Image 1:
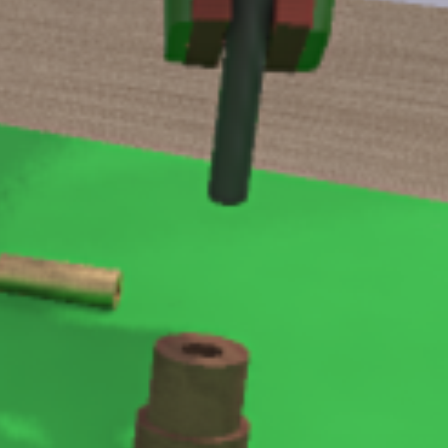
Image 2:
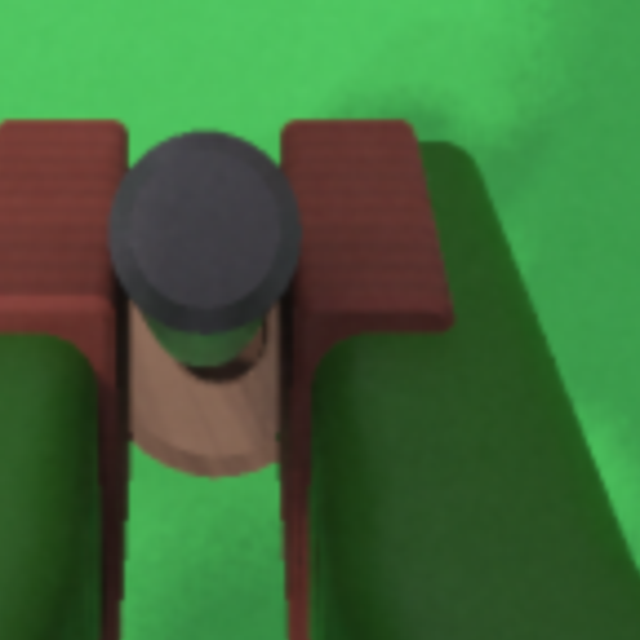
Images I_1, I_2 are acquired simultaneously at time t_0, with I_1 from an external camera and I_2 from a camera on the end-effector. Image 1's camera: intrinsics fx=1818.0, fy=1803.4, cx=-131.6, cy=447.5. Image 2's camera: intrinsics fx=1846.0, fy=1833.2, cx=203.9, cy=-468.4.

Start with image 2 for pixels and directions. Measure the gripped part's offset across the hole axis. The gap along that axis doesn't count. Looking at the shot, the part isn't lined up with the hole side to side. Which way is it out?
Left

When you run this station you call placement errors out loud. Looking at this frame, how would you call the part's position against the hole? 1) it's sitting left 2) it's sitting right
1

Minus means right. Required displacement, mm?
-1.2 mm
